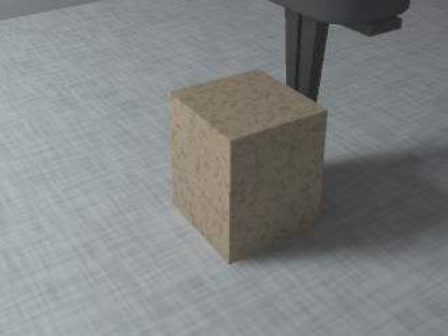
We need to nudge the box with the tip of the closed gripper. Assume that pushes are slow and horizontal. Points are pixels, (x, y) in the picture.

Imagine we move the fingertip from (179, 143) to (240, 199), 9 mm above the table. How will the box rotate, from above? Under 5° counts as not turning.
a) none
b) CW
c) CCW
a
